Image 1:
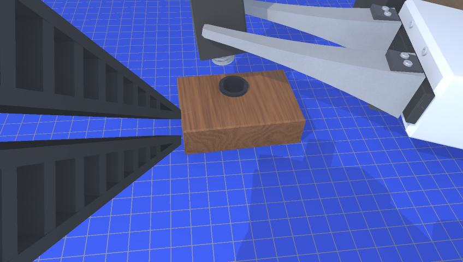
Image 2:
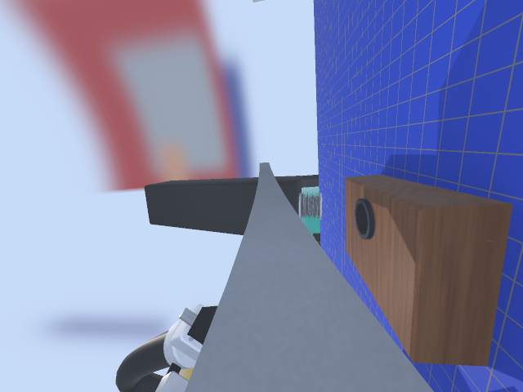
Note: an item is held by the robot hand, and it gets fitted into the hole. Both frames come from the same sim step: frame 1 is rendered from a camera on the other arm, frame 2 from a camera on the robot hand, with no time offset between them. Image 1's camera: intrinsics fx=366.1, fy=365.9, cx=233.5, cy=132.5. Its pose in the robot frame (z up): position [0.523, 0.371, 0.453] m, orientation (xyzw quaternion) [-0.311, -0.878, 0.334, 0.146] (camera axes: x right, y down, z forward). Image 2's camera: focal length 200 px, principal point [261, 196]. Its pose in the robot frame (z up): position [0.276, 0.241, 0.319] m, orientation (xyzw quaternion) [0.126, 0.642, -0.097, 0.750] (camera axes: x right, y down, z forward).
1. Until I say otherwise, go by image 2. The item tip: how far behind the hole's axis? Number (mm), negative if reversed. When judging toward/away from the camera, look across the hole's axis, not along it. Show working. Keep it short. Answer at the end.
Image 2: tip at [321, 206], hole at [361, 218]
Image 1: tip at [223, 59], hole at [233, 84]
Let g be the gap along the axis, d the offset away from image 2's camera, and s the offset downward in image 2
s ≈ -7.7 mm
In image 2 it looks 19.3 mm out along the axis: 0.95 g + 0.3 d + 0.01 s = 19.3
In image 1 it looks -8.3 mm across the axis (right is positive): -0.87 d + 0.5 s = -8.3
Solving: g = 18.8 mm, d = 5.1 mm
Answer: 5.1
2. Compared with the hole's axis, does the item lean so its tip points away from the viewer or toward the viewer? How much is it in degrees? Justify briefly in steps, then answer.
If it were straight, the item would be seen about 82° from end-on
It's seen about 88° from end-on
Its tail end leans 88 - 82 = 6° away from the viewer, so its tip points toward the viewer
Answer: Toward, 6 degrees
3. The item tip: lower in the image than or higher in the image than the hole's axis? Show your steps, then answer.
Tip at [321, 206], hole at [361, 218]
Gap along the axis ≈ 18.7 mm
Pushed straight in, it lands at [356, 204]
Its miss has a component of 14.4 px toward the top of the picture
Scale that way ≈ 1.88 px/mm
Offset = 14.4 / 1.88 = 7.7 mm
Answer: Higher
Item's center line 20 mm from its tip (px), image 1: [219, 33]
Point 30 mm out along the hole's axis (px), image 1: [235, 49]
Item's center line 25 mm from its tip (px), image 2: [277, 205]
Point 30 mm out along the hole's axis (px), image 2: [302, 221]
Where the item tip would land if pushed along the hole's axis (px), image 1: [222, 80]
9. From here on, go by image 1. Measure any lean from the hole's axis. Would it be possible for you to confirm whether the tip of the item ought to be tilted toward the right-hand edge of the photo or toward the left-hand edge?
It ought to be tilted toward the left-hand edge.
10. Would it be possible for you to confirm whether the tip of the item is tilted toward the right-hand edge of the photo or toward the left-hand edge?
It is tilted toward the right-hand edge.
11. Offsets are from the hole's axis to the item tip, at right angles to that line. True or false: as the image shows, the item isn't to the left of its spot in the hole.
False
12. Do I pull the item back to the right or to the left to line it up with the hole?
right
